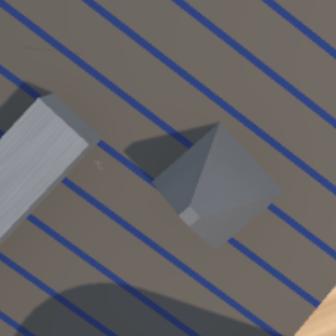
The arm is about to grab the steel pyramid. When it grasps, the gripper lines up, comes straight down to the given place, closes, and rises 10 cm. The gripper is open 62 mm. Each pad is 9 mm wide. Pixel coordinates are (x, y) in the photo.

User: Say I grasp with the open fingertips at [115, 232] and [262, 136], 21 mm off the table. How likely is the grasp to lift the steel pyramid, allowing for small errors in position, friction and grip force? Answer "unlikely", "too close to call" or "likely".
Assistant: likely
